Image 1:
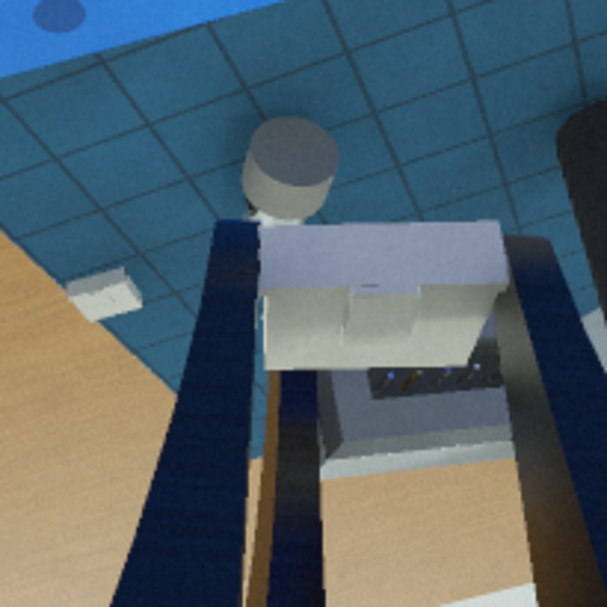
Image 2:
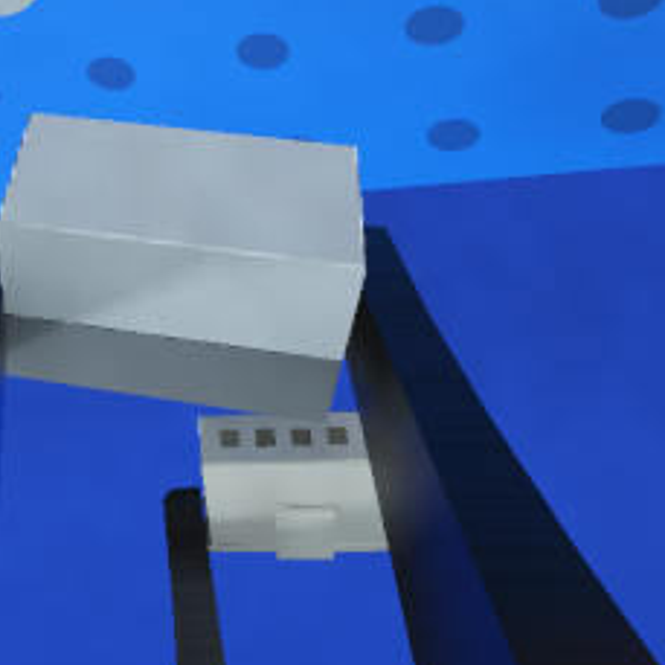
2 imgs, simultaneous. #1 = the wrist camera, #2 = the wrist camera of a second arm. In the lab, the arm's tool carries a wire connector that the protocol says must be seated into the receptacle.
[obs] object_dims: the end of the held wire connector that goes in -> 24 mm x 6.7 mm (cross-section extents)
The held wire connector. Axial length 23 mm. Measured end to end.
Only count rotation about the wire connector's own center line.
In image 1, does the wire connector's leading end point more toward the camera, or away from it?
Away
